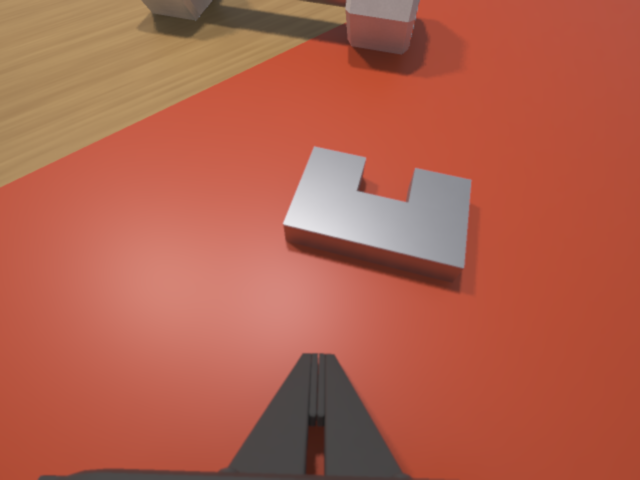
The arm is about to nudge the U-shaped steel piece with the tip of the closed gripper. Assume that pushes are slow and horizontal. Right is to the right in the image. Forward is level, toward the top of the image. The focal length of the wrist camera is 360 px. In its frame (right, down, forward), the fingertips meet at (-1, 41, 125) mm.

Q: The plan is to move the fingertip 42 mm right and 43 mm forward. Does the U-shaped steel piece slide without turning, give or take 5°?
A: No

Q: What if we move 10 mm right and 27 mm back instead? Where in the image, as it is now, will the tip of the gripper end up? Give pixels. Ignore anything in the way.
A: (352, 449)
